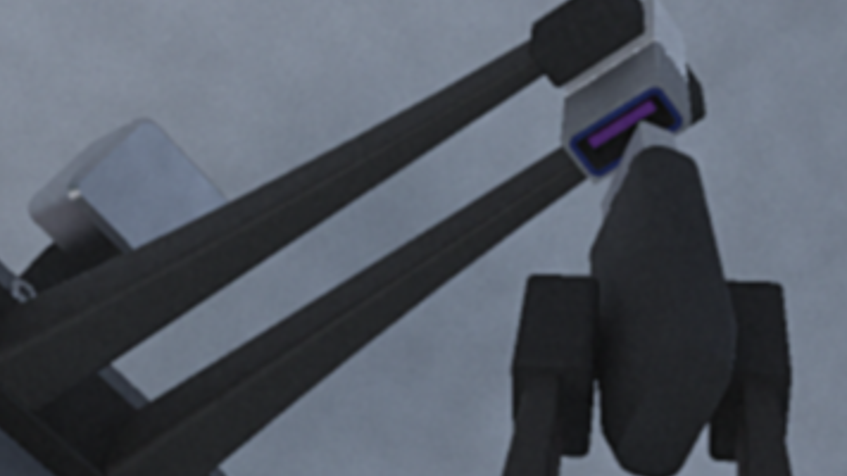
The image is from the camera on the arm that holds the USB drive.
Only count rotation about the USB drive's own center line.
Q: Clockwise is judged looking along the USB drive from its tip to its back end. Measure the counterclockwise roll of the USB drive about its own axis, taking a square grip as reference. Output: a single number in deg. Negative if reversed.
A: 23
